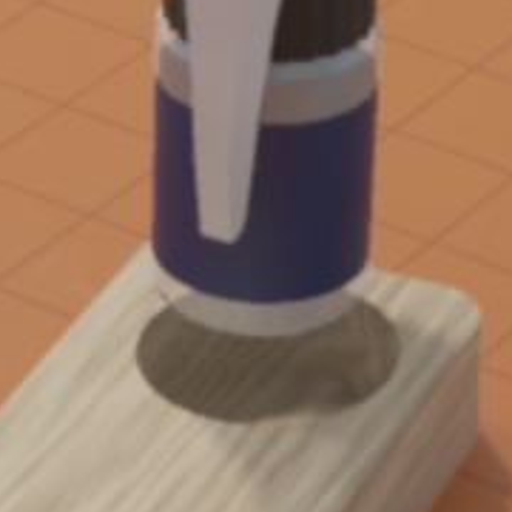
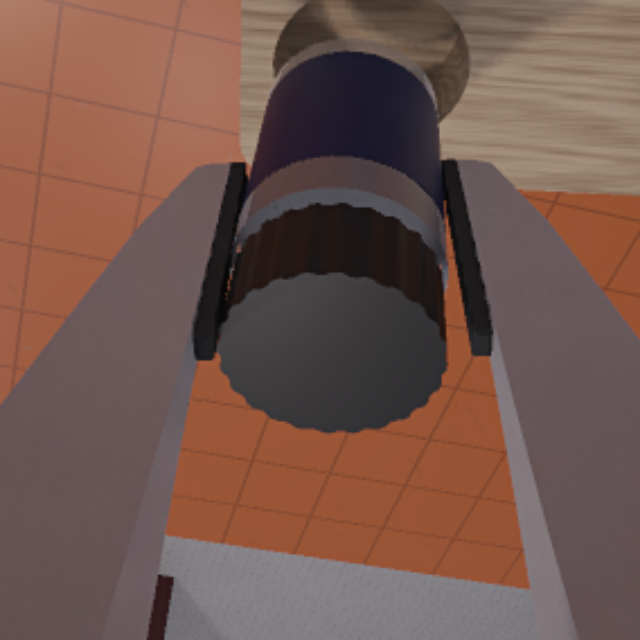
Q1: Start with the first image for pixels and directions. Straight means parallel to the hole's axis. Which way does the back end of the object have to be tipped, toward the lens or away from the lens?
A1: Toward the lens
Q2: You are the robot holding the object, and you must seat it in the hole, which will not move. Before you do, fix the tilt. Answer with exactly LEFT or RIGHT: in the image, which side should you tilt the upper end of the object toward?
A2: LEFT
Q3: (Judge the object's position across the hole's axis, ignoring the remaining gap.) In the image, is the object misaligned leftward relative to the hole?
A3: Yes
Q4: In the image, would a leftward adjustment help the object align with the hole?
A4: No
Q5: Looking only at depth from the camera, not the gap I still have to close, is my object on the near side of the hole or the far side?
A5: It's on the far side.
